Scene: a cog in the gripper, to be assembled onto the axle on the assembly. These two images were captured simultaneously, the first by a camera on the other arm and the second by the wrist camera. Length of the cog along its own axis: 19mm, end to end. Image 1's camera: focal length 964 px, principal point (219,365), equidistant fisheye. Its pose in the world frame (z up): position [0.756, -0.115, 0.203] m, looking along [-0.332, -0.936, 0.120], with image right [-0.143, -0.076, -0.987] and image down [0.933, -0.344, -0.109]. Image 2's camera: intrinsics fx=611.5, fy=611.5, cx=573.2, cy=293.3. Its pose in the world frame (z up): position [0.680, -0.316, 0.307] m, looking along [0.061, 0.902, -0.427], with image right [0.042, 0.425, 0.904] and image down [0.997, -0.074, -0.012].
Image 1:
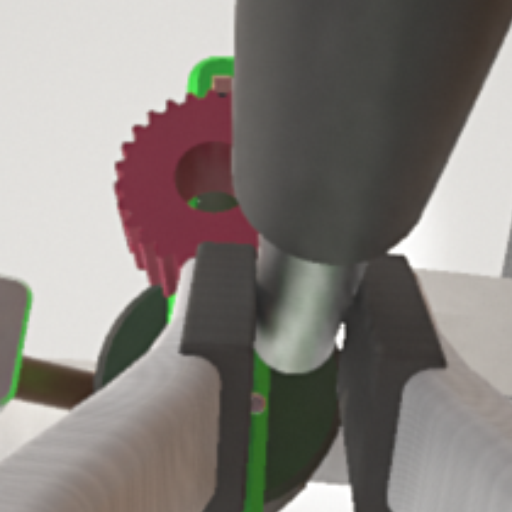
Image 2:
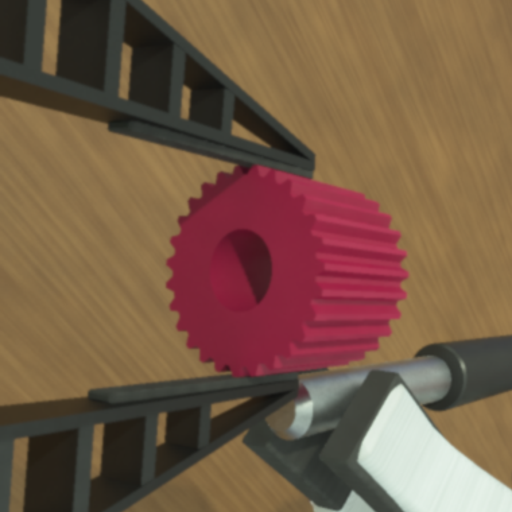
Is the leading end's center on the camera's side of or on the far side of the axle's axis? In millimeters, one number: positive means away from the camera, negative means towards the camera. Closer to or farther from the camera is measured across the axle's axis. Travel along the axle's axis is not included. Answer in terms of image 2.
-17

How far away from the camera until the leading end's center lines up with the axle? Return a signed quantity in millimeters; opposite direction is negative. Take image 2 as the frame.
17
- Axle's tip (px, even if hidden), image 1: (292,336)
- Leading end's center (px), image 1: (214,176)
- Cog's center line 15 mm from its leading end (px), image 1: (215,214)
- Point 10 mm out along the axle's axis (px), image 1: (288,355)
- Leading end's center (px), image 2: (334,277)
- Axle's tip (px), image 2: (279,410)
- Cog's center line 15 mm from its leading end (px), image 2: (262,272)
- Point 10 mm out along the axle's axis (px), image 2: (231,419)
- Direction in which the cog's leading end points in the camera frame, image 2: [0.35, 0.03, 0.94]
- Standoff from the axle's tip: 2 mm
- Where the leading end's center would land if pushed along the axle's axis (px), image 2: (342,277)
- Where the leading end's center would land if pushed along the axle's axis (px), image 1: (213,170)

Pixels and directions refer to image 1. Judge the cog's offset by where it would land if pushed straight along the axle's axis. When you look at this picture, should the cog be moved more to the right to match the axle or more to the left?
right

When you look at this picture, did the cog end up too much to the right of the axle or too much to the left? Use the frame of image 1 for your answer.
left
